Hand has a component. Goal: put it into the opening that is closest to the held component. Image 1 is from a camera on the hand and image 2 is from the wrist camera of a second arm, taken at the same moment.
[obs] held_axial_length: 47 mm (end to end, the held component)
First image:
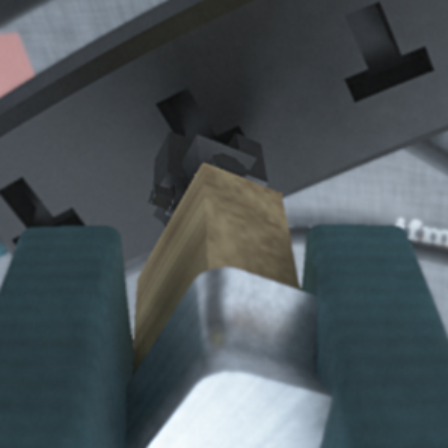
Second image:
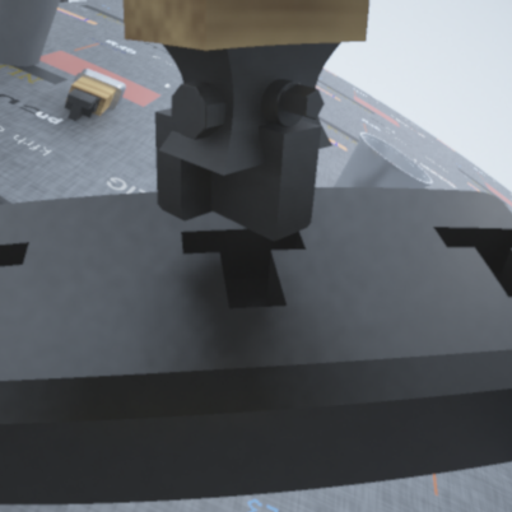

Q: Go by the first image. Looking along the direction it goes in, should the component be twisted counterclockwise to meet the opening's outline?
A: No.

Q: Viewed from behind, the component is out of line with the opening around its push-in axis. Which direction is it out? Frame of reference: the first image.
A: Counterclockwise

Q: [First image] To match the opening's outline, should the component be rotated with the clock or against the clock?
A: with

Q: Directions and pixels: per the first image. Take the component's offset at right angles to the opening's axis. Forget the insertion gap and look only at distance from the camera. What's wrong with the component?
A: Too far from the camera.

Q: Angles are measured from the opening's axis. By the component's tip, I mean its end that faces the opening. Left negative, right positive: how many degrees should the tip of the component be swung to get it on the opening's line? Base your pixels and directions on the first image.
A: 3°

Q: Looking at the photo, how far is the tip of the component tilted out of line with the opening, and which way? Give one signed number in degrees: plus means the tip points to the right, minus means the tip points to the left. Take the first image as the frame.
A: -3°

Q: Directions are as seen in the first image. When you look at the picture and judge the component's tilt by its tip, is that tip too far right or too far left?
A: The tip is too far left.

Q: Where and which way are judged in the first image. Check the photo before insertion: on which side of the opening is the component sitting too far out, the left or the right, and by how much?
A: The right, 1.4 mm

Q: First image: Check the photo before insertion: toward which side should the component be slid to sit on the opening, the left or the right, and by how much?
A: The left, 1.4 mm

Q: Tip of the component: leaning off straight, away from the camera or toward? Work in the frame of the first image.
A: Toward

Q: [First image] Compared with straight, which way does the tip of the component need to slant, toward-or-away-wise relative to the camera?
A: Away from the camera
